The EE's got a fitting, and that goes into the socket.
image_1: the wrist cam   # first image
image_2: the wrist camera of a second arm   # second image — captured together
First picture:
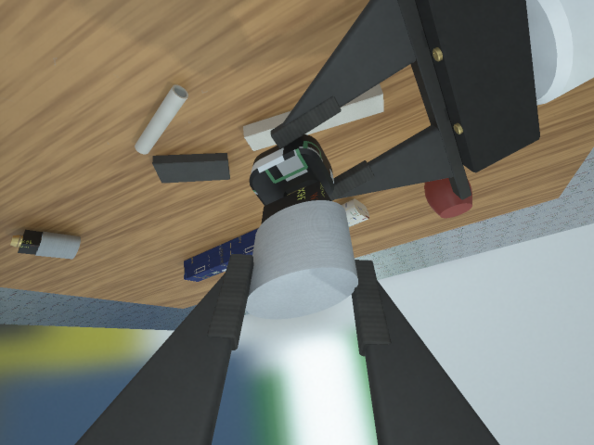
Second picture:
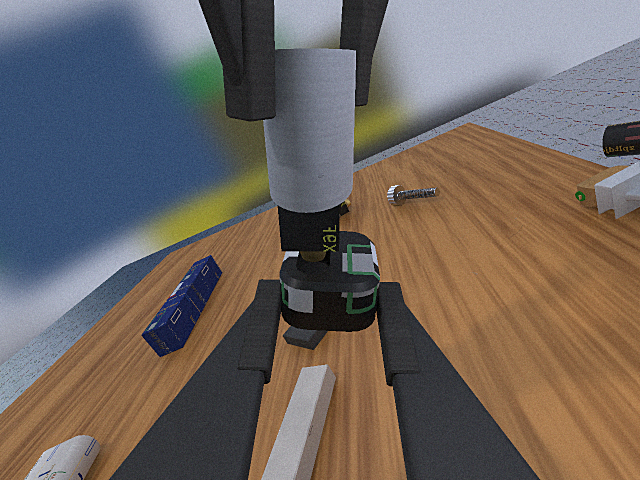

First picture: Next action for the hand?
Shift the fitting 0.16 cm right and 0.09 cm towards the camera. Then slide it straight in.

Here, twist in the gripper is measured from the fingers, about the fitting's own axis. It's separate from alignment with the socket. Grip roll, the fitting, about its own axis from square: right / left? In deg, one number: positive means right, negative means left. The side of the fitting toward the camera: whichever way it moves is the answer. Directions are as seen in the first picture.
-31.4
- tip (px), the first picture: (299, 196)
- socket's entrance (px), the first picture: (302, 192)
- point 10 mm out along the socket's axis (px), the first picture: (302, 205)
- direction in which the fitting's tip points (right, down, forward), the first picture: [-0.01, -0.65, 0.76]
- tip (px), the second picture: (314, 250)
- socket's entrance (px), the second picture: (314, 257)
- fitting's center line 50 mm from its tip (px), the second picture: (308, 73)
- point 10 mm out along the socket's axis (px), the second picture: (314, 228)
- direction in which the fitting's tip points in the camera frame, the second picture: [0.01, 0.89, 0.46]
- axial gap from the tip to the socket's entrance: 0.14 cm
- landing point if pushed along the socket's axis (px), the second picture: (314, 254)
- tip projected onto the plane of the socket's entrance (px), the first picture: (299, 194)
